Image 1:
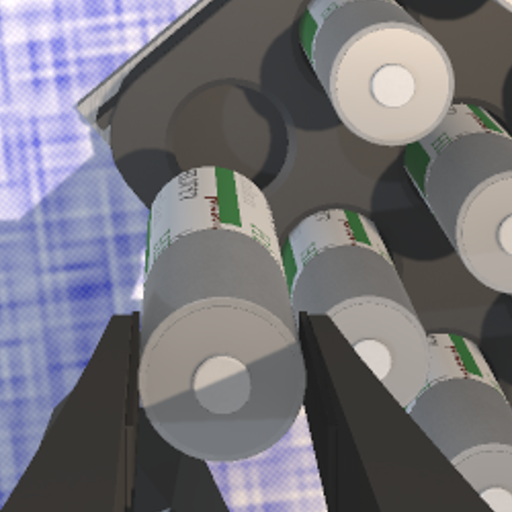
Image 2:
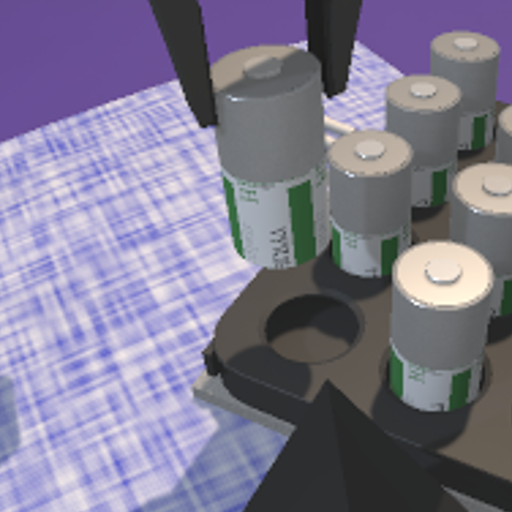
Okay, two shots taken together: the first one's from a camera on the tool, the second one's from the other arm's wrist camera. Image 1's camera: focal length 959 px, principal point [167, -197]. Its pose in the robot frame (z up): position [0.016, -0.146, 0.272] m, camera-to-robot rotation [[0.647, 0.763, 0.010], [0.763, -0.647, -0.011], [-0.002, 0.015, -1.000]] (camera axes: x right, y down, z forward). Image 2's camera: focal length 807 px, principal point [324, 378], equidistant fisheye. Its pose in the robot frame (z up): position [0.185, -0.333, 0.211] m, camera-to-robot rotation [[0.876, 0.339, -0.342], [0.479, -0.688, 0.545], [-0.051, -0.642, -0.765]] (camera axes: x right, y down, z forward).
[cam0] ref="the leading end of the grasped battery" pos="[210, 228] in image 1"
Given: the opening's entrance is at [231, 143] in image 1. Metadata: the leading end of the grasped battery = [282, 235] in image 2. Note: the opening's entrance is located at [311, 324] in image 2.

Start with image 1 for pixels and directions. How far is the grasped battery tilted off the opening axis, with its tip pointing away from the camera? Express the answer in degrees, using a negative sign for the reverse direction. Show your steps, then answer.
Tip at [210, 228]
50 mm back along its center line: [222, 381]
If it were straight, that would be at [224, 376]
The difference has a component of 4.4 px further from the camera
At about 6.44 px/mm, that's 4.4 / 6.44 = 0.7 mm
Its back end leans asin(0.7 / 50) = 1° that way, so its tip points nearer to the camera
=> -1
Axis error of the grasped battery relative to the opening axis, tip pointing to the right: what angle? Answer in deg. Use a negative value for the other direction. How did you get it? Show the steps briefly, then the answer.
Tip at [210, 228]
50 mm back along its center line: [222, 381]
If it were straight, that would be at [224, 376]
The difference has a component of 2.7 px to the left
At about 6.49 px/mm, that's 2.7 / 6.49 = 0.4 mm
Its back end leans asin(0.4 / 50) = 0° that way
=> 0
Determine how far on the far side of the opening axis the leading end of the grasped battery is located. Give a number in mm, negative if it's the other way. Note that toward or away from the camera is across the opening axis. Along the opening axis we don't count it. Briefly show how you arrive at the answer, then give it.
Image 1: tip at [210, 228], opening at [231, 143]
Image 2: tip at [282, 235], opening at [311, 324]
Let g be the gap along the axis, d the offset away from image 1's camera, and s the offset to the right in image 1
s ≈ -7.1 mm
In image 1 it looks 15.4 mm out along the axis: 0.35 g + 0.93 d + 0.04 s = 15.4
In image 2 it looks 24.0 mm out along the axis: 0.69 g - 0.66 d + 0.3 s = 24.0
Solving: g = 39.7 mm, d = 1.9 mm
=> 1.9
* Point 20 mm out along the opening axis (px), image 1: [236, 176]
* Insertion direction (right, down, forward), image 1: [0.00, -0.01, 1.00]
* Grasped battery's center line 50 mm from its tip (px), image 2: [263, 69]
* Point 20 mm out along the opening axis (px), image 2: [307, 275]
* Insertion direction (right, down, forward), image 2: [0.05, 0.64, 0.77]
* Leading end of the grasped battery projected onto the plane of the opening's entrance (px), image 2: [293, 337]
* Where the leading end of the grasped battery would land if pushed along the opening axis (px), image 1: [203, 155]
